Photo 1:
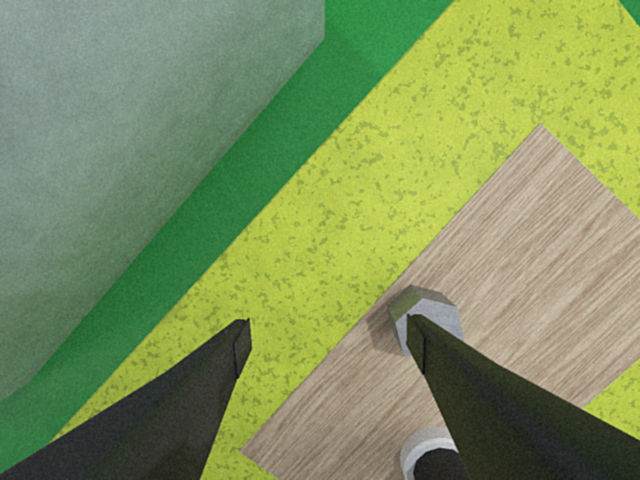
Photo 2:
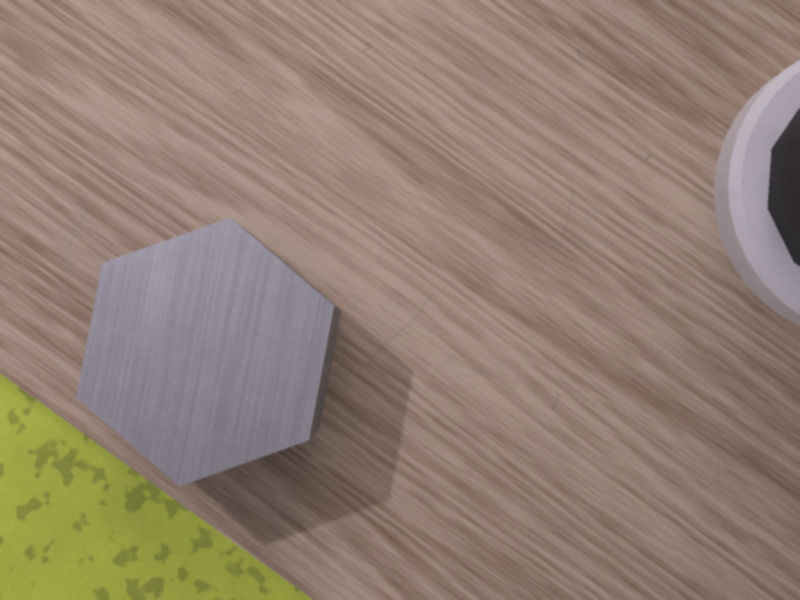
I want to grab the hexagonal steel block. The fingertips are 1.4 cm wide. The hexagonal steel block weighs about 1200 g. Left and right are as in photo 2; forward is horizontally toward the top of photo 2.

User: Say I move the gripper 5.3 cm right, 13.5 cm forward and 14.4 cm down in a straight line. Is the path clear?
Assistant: Yes.
